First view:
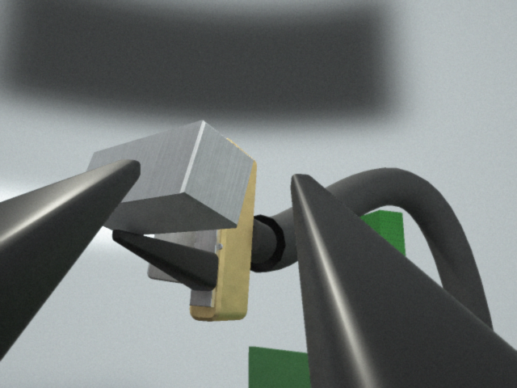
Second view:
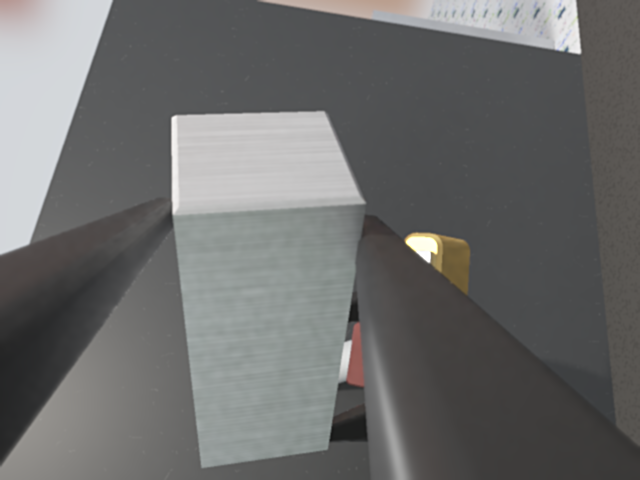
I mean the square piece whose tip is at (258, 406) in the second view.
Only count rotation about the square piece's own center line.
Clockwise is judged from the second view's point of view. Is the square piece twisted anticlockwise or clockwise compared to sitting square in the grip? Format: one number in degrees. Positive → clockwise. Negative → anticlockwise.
-14
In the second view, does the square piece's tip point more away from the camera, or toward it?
Away
